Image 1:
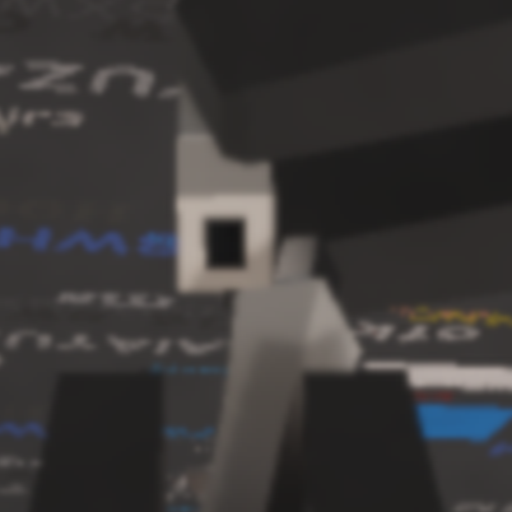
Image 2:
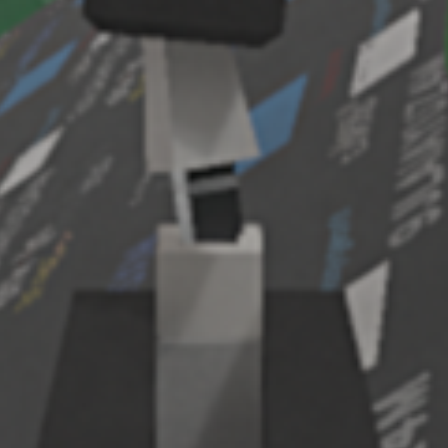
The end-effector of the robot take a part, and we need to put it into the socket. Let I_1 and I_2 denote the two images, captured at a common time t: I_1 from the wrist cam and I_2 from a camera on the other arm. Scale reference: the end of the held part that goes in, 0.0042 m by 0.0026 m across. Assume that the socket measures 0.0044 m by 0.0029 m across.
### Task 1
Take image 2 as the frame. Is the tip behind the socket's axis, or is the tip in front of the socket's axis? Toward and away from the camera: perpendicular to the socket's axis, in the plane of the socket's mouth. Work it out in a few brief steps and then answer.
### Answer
Image 2: tip at (213, 239), socket at (209, 238)
Image 1: tip at (313, 257), socket at (225, 243)
Let g be the gap along the axis, d the offset away from image 2's camera, and s the offset to the right in image 2
s ≈ 0.3 mm
In image 2 it looks -0.1 mm out along the axis: 0.95 g + 0.32 d = -0.1
In image 1 it looks 6.1 mm across the axis (right is positive): -1.0 d = 6.1
Solving: g = 1.9 mm, d = -6.1 mm
So: In front
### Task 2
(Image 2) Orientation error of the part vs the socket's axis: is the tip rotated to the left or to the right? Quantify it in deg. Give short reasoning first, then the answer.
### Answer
Tip at (213, 239)
10 mm back along its center line: (194, 105)
If it were straight, that would be at (213, 108)
The difference has a component of 19.1 px to the left
At about 13.07 px/mm, that's 19.1 / 13.07 = 1.5 mm
Its rear end leans asin(1.5 / 10) = 9° that way, so its tip points to the right
So: Right, 9°
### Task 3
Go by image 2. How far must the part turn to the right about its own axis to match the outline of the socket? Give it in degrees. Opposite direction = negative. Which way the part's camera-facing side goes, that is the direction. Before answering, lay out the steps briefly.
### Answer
Across its tip, its midline runs from (188, 244) to (238, 234)
Matched to the socket, that would run from (186, 243) to (240, 235)
So it's rolled about 22° to the right
So: -22
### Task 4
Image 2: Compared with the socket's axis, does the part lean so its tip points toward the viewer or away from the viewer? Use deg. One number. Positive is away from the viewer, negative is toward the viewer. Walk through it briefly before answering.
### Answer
If it were straight, the part would be seen about 72° from end-on
It's seen about 85° from end-on
Its rear end leans 85 - 72 = 13° away from the viewer, so its tip points toward the viewer
So: -13
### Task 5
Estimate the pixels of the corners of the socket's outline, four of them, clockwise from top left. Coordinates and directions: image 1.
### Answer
(204, 218), (245, 217), (246, 268), (205, 269)
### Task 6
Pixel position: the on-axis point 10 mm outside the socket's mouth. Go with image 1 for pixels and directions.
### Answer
(227, 342)
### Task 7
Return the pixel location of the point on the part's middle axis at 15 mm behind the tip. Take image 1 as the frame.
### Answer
(272, 433)
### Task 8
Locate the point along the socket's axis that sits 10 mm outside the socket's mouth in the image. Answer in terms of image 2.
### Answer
(209, 112)
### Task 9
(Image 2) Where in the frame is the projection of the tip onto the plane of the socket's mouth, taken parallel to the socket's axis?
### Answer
(213, 265)
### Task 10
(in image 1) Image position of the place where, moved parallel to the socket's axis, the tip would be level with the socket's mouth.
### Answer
(312, 238)
